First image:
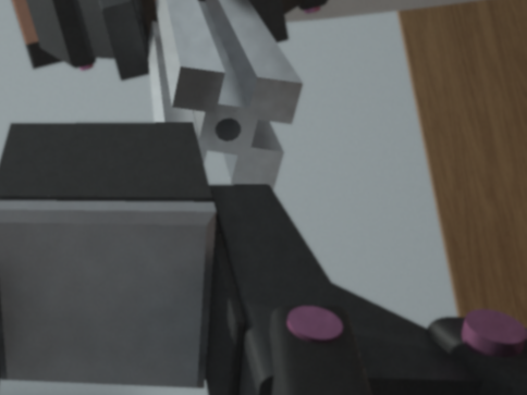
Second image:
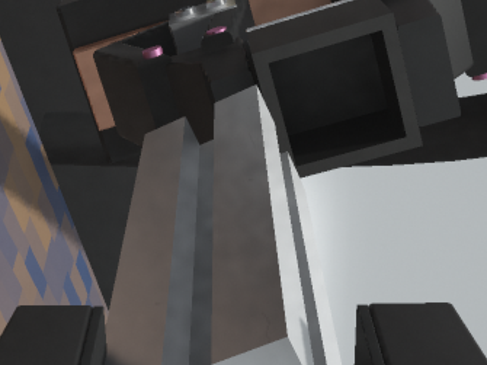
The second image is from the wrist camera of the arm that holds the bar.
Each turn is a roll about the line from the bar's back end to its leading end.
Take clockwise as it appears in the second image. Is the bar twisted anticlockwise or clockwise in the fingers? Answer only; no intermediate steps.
anticlockwise
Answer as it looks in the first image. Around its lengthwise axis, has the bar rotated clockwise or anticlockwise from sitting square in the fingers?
clockwise
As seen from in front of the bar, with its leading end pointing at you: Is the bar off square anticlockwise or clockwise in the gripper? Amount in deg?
23° clockwise
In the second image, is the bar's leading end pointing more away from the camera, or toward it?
away
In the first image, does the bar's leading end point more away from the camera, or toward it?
toward
